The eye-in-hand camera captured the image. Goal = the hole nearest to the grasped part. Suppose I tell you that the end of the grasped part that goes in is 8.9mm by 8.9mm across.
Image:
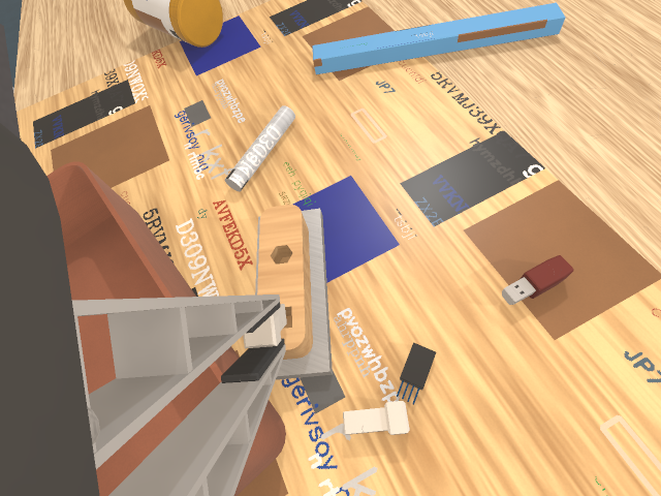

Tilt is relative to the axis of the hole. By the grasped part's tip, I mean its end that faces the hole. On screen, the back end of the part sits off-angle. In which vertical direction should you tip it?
Up
